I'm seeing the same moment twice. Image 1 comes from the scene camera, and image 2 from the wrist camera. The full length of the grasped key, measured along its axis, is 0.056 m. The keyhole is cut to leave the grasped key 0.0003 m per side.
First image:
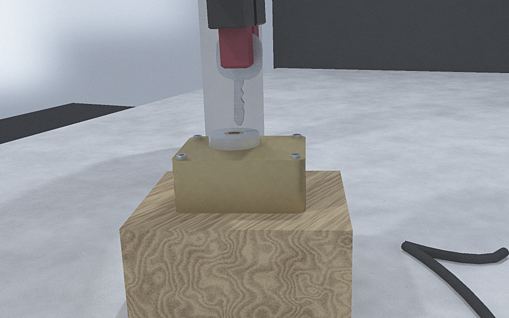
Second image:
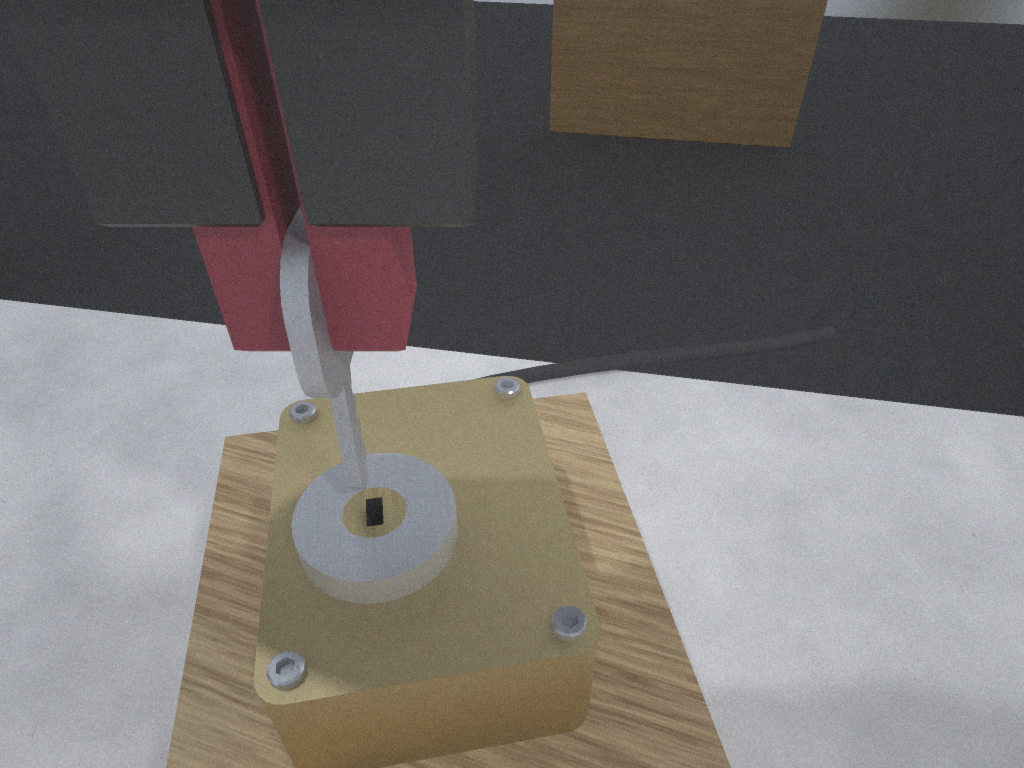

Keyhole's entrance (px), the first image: (234, 132)
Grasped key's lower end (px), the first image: (239, 125)
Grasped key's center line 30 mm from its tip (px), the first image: (239, 76)
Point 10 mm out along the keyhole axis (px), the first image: (233, 116)
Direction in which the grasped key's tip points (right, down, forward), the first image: [0.00, 0.96, 0.28]
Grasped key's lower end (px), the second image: (360, 485)
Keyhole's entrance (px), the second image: (374, 511)
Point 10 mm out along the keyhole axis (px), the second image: (367, 476)
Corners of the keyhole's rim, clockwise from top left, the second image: (365, 499), (382, 497), (383, 524), (366, 526)
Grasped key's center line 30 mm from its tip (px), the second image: (336, 359)
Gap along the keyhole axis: 4.3 mm
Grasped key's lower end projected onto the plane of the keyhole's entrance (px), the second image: (363, 500)
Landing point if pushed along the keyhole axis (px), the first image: (239, 132)
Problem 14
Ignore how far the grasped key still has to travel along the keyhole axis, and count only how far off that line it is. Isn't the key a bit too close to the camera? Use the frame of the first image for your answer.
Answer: No
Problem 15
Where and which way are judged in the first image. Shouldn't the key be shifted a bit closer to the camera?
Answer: Yes
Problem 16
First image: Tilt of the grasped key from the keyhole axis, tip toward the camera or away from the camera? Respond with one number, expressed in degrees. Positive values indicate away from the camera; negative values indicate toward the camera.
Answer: +1.1
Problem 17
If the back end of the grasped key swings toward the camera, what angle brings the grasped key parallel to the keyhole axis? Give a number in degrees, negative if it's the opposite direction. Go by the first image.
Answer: -1.1
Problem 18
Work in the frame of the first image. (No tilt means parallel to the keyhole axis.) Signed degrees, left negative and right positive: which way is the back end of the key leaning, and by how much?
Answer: +1.8°
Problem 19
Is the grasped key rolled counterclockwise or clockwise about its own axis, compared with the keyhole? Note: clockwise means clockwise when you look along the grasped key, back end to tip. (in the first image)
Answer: Clockwise
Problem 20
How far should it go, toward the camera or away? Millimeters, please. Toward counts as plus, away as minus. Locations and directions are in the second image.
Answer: +3.5 mm
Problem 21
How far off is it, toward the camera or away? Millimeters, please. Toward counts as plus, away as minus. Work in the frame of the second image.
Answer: -3.5 mm
